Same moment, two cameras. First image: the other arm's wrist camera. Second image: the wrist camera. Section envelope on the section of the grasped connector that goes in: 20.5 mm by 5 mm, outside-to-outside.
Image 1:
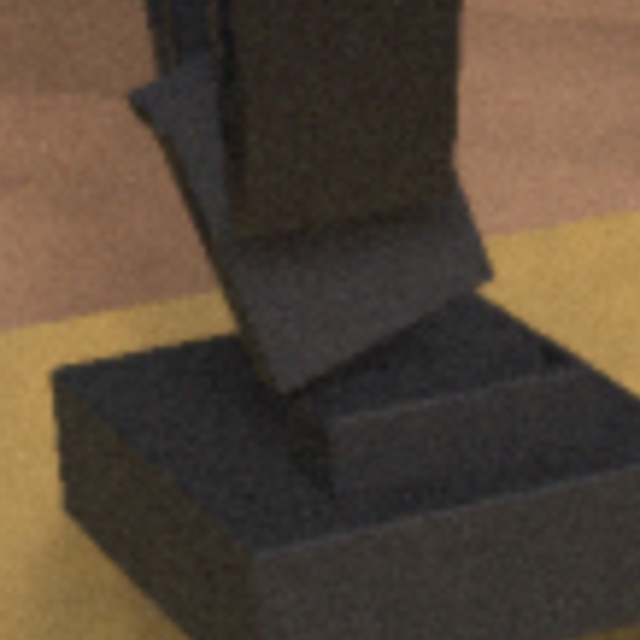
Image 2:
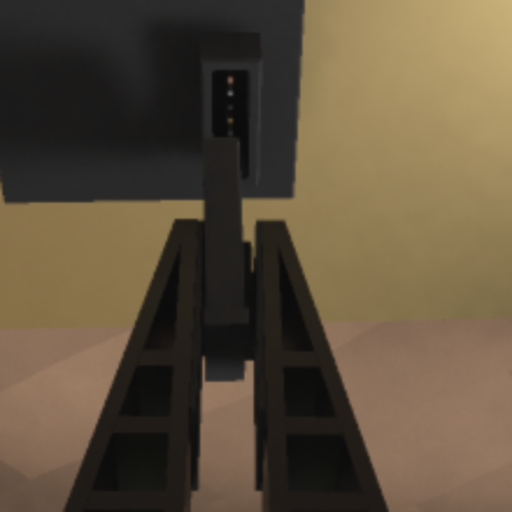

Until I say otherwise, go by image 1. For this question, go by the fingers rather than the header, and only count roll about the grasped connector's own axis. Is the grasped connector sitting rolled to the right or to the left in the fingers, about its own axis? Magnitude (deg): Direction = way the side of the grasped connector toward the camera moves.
1 degree left
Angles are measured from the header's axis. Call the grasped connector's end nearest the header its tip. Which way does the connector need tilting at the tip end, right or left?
Left
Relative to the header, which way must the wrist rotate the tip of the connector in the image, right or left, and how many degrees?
Left, 17 degrees
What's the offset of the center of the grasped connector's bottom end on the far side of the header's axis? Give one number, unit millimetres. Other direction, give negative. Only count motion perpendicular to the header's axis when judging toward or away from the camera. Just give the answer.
-0.5
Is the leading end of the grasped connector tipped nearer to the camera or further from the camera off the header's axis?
Further
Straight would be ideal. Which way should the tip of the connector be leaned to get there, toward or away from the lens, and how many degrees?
Toward the lens, 8°
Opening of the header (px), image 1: (443, 376)
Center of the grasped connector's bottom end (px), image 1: (378, 329)
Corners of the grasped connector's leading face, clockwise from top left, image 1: (257, 379), (471, 261), (498, 279), (281, 399)
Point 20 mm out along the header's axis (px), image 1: (433, 141)
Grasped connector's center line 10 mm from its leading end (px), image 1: (336, 224)
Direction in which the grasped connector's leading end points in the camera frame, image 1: [0.30, 0.81, 0.50]
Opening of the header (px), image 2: (230, 127)
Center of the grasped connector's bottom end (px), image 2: (220, 172)
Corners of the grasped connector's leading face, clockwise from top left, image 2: (202, 136), (239, 136), (235, 204), (203, 205)
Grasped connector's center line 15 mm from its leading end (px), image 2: (222, 269)
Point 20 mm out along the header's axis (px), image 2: (234, 226)
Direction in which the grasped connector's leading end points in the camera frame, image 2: [-0.04, -0.82, 0.58]
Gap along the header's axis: 4.6 mm
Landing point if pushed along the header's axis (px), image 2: (219, 152)
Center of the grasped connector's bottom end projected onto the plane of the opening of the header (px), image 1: (381, 381)
